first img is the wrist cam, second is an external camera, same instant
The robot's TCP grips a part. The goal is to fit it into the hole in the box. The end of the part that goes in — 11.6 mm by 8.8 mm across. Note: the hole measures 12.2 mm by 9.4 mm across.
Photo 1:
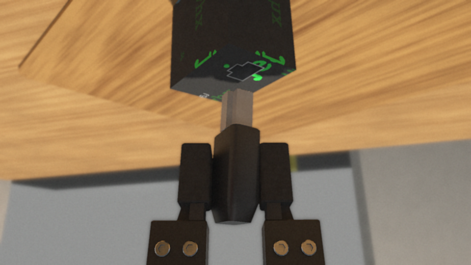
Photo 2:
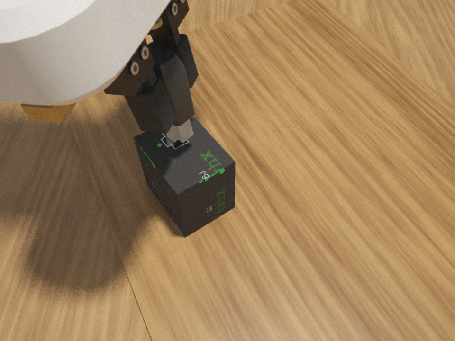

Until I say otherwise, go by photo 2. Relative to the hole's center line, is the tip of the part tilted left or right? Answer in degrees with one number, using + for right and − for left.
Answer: +5
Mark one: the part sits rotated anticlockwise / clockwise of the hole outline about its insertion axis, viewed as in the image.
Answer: anticlockwise
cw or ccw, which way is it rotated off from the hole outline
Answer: ccw
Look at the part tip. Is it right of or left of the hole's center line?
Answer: Right
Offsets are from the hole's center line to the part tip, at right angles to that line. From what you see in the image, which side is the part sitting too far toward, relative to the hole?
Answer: The right
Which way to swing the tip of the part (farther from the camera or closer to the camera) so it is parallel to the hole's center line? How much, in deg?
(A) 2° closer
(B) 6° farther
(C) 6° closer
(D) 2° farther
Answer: A
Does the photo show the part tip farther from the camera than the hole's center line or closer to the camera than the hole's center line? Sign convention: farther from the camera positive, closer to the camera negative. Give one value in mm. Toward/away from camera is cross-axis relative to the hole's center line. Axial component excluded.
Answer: -5
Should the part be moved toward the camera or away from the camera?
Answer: away from the camera
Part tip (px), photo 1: [238, 96]
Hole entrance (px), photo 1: [245, 71]
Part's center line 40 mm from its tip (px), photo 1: [233, 203]
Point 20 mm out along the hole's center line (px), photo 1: [247, 122]
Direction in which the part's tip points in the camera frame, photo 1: [0.04, -0.93, 0.35]
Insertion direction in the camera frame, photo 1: [-0.03, -0.95, 0.30]
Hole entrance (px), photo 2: [175, 137]
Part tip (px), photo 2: [179, 132]
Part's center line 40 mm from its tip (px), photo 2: [161, 66]
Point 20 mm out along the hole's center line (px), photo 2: [170, 107]
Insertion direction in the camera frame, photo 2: [0.01, 0.60, 0.80]
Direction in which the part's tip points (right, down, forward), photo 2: [0.08, 0.56, 0.83]
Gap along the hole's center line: 8 mm
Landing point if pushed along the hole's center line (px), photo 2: [181, 143]
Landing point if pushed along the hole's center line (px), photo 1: [237, 77]
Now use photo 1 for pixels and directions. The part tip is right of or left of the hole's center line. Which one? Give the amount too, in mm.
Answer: Left, 3 mm
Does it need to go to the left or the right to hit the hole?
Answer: right
